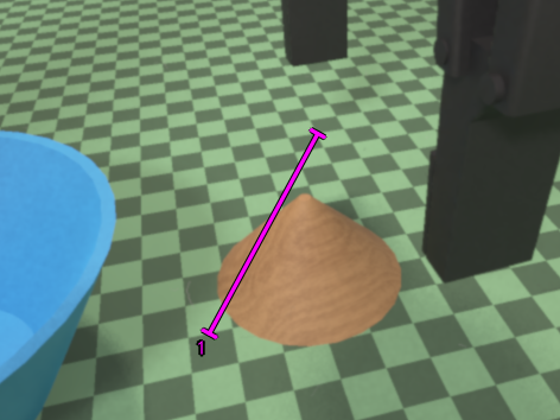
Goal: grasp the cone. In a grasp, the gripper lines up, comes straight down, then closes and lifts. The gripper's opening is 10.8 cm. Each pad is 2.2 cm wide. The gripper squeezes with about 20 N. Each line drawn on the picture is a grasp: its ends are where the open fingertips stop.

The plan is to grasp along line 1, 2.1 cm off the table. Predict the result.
It slips out of the fingers as they lift.
